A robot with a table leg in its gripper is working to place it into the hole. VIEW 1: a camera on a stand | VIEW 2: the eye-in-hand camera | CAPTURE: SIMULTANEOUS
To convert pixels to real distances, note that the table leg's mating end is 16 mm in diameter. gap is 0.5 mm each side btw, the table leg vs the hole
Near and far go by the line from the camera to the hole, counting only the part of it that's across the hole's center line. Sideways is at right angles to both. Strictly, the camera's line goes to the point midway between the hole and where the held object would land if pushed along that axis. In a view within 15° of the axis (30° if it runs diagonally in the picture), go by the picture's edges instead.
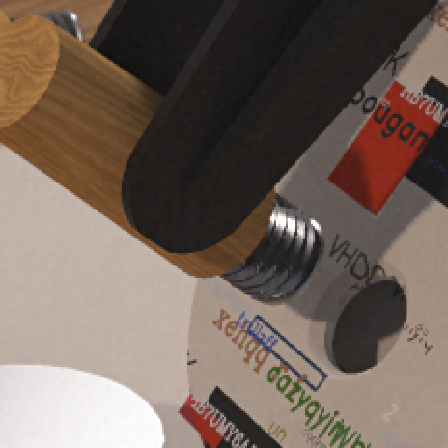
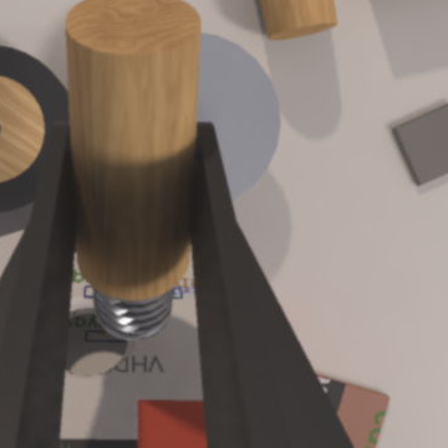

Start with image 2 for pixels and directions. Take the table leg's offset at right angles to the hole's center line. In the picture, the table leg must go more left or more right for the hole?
More left
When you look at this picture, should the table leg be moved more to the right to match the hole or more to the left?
left
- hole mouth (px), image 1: [357, 319]
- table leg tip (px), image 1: [288, 262]
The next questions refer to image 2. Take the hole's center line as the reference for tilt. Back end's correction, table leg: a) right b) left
a
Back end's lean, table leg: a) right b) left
b
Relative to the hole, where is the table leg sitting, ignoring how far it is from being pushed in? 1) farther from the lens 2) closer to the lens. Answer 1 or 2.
2
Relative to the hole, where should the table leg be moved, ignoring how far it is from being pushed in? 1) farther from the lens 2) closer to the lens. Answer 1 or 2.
1
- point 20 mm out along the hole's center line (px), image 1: [275, 270]
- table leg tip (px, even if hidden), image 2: [133, 307]
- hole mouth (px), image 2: [88, 334]
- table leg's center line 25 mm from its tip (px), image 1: [187, 193]
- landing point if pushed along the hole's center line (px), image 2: [131, 339]
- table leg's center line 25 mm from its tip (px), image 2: [133, 222]
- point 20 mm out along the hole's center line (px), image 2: [86, 271]
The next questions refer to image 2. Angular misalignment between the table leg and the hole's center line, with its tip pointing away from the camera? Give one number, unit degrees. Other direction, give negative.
3
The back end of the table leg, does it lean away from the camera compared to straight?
No
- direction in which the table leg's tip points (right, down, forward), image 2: [0.00, 0.76, 0.64]
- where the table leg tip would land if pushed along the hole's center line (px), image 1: [331, 288]
